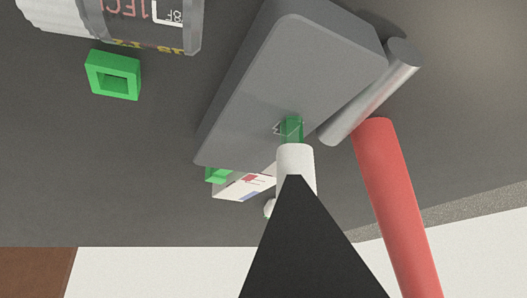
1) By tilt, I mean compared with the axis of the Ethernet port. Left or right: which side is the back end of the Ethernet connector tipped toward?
Left
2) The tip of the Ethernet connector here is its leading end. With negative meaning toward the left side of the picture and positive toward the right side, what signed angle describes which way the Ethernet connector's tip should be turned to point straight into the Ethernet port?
-4°
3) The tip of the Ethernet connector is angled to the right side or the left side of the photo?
It is angled to the right side.
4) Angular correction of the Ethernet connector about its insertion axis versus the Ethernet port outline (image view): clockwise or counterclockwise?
clockwise
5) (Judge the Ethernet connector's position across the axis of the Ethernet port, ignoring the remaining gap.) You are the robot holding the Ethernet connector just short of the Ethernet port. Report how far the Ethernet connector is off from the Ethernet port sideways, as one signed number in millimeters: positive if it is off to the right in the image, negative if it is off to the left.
+2.4 mm
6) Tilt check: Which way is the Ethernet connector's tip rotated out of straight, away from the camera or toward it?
The tip is rotated 4° away from the camera.
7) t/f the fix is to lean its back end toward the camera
false
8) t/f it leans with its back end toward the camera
true
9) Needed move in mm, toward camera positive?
-3.8 mm
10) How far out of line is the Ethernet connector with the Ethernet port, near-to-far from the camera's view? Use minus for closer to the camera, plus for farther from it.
-3.8 mm
